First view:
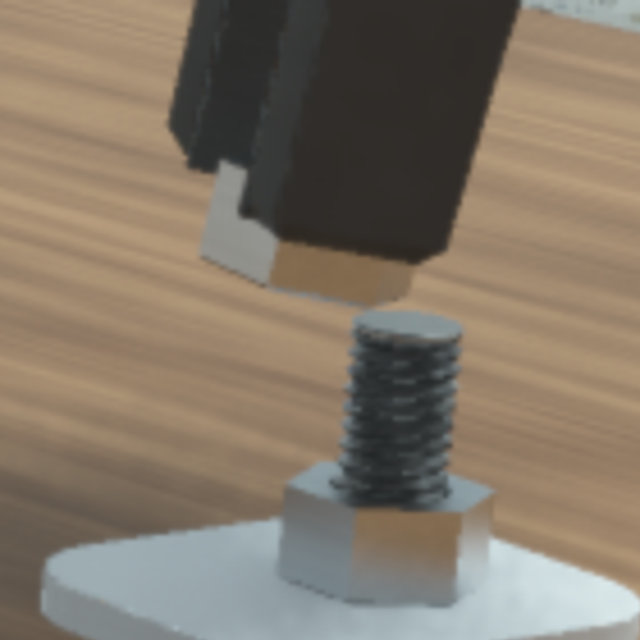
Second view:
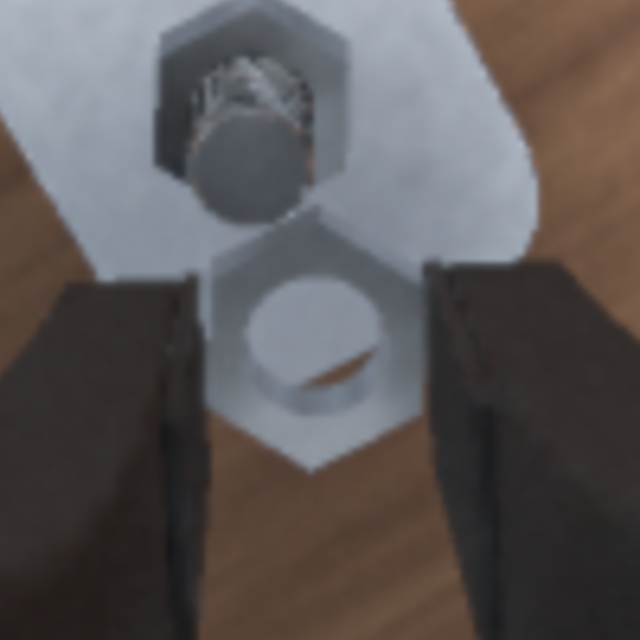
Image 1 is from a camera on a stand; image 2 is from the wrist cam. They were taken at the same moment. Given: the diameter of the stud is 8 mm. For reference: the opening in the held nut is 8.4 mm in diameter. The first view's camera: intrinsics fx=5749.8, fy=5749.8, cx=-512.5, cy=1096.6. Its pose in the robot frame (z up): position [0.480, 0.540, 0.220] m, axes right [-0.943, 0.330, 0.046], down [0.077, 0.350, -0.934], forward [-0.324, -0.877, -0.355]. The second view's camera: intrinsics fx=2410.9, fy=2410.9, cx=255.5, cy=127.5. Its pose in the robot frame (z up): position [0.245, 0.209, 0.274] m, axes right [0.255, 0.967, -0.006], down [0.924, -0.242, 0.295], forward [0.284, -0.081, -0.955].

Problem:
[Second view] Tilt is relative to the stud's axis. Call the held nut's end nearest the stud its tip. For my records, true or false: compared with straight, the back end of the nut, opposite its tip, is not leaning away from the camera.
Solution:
True

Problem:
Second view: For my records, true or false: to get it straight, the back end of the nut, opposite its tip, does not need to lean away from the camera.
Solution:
False

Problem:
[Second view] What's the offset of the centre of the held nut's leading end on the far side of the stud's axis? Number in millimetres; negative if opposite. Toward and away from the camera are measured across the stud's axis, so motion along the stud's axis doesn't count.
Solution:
8.6

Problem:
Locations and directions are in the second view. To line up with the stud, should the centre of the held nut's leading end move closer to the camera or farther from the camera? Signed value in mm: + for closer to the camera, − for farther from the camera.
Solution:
8.6
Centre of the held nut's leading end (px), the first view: (302, 279)
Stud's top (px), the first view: (407, 322)
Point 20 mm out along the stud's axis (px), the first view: (438, 30)
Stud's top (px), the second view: (250, 170)
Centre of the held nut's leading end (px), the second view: (313, 321)
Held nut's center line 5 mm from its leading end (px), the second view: (315, 340)
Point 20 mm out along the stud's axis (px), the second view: (247, 286)
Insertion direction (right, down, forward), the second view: [0.01, -0.30, 0.96]
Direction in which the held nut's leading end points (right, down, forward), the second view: [0.00, -0.14, 0.99]
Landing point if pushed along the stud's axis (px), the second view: (312, 300)
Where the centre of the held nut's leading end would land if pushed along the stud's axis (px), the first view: (296, 331)

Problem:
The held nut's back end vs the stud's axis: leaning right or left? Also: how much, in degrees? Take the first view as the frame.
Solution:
Right, 9°

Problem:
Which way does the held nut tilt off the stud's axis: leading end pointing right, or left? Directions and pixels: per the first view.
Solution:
Left
